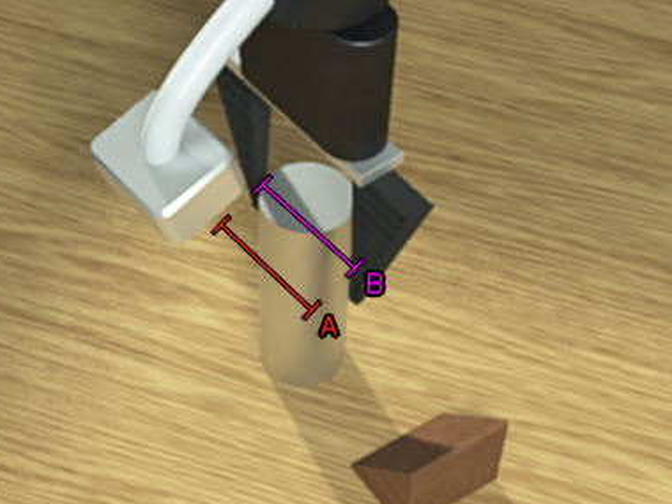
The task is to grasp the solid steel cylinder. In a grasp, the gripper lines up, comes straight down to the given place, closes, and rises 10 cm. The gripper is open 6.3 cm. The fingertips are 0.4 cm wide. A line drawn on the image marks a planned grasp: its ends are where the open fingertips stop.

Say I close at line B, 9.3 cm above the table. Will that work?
Yes.
